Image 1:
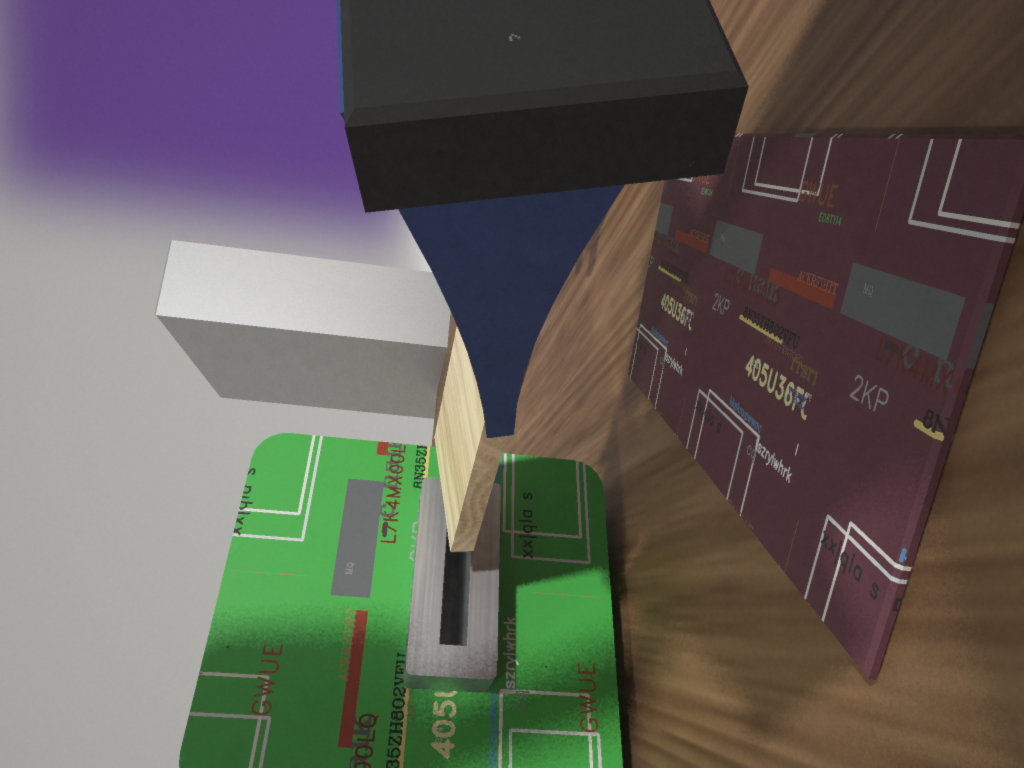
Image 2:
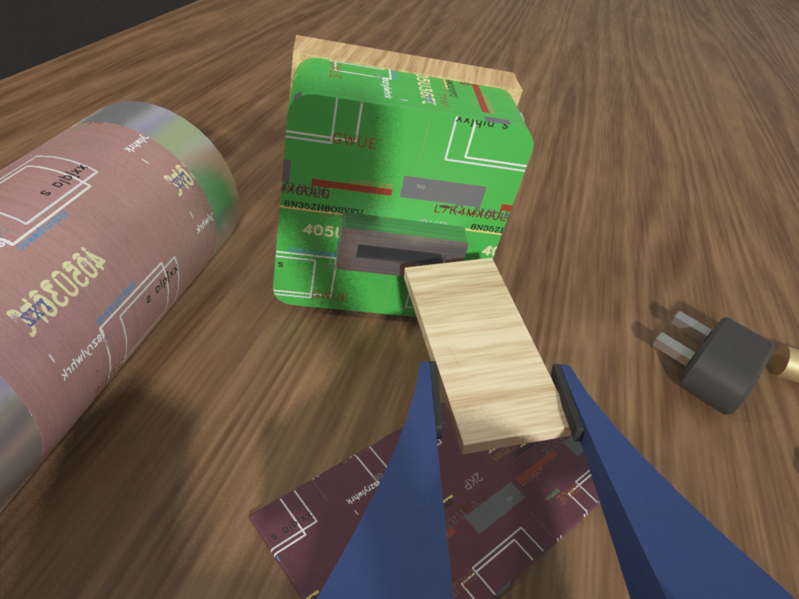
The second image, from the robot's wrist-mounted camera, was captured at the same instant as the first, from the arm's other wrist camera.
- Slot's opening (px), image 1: (457, 570)
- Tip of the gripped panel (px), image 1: (452, 491)
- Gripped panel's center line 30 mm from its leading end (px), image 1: (475, 398)
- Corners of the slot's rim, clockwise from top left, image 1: (448, 503), (473, 505), (466, 646), (439, 644)
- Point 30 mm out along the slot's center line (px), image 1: (474, 506)
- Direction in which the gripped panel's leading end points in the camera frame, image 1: [-0.20, 0.71, 0.68]
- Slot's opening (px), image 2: (402, 255)
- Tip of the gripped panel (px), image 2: (448, 267)
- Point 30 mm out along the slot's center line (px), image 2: (408, 313)
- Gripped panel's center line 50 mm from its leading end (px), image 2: (494, 380)
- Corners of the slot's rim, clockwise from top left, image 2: (358, 244), (447, 254), (443, 267), (355, 257)
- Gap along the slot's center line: 0.71 cm
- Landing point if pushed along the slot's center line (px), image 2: (445, 255)
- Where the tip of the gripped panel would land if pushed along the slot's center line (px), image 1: (449, 506)
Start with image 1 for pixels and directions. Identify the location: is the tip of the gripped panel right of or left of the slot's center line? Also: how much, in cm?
Left, 0.51 cm
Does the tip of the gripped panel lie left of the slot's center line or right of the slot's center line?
Left
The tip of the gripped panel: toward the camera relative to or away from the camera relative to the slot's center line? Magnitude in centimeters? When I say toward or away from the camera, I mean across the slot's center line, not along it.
Away, 1.48 cm
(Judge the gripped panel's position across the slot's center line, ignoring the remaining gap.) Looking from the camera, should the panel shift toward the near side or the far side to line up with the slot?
Near side
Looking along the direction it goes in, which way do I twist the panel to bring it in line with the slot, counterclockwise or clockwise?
Twist it 9° clockwise.
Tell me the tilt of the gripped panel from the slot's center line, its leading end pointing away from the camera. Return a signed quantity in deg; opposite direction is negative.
-9
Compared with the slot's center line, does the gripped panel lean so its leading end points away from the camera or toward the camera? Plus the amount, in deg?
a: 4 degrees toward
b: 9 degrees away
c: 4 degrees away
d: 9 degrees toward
d
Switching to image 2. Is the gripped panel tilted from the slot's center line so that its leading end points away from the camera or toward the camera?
Toward
